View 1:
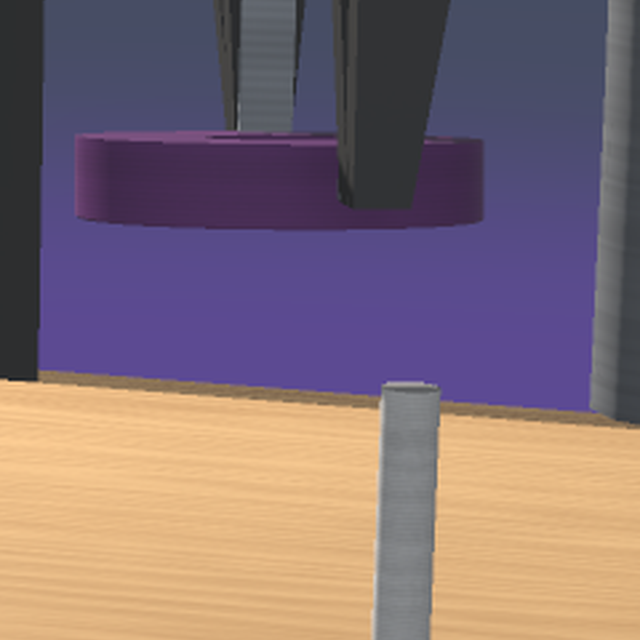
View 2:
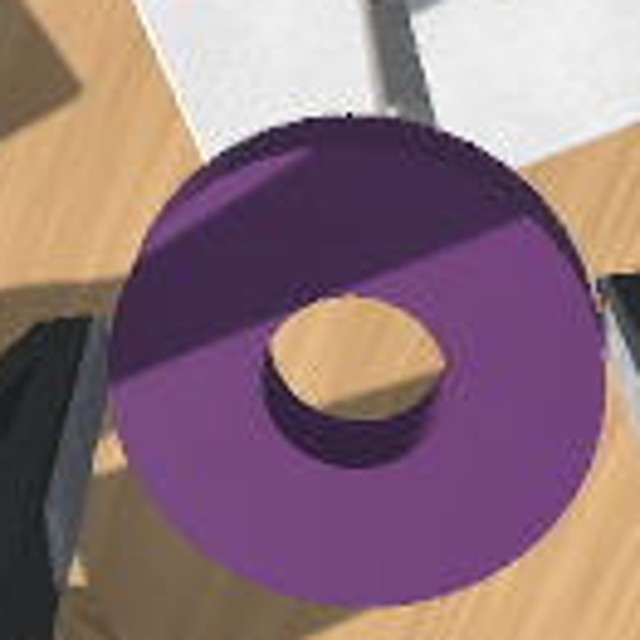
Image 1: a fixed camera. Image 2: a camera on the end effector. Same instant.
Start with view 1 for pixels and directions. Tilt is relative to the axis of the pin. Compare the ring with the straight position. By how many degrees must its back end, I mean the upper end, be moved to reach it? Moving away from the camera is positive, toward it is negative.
-5°

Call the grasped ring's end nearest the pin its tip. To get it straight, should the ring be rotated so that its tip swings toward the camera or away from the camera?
Away from the camera

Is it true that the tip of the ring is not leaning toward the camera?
No

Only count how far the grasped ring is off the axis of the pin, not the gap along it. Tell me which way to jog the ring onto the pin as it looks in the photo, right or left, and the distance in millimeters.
Right, 13.5 millimeters

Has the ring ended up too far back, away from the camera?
Yes

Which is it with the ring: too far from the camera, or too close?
Too far from the camera, 2.5 mm.

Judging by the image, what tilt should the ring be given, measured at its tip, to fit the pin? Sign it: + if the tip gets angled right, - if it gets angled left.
-2°
